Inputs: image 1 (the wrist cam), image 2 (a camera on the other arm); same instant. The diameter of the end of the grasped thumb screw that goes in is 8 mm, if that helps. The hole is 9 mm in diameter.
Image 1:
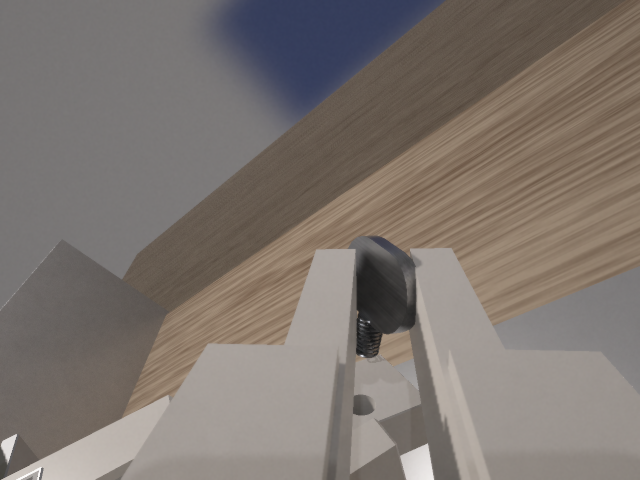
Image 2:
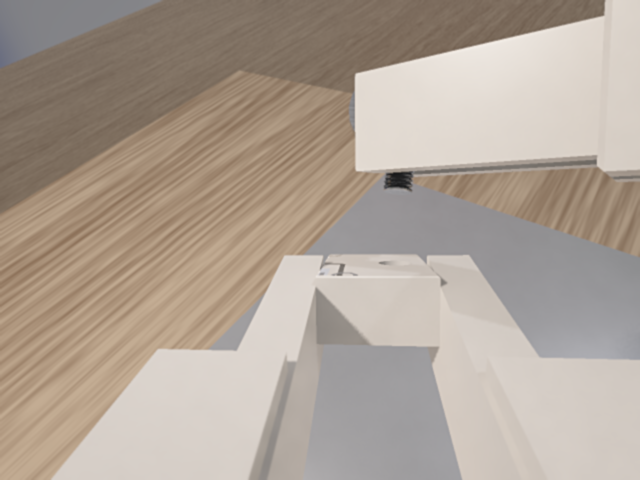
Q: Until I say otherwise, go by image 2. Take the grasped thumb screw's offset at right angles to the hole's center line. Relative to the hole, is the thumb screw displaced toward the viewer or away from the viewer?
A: Away from the viewer

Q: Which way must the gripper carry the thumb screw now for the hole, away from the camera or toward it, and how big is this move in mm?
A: Toward the camera, 1.2 mm.

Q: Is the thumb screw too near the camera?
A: No

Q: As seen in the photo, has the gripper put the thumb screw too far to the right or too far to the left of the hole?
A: It has put it too far to the right.

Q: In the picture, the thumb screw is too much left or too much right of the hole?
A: Too much right

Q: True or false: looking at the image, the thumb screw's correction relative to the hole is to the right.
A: False

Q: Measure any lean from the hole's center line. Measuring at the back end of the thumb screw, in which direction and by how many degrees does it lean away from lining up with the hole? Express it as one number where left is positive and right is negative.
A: -5°

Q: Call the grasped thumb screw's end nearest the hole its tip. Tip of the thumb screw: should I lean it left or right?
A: Right.

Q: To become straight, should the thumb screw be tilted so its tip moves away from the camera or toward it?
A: It should be tilted so its tip moves away from the camera.

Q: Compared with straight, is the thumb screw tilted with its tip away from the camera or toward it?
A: It's tilted with its tip toward the camera.

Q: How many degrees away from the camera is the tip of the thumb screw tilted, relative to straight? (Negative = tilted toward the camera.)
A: -10°
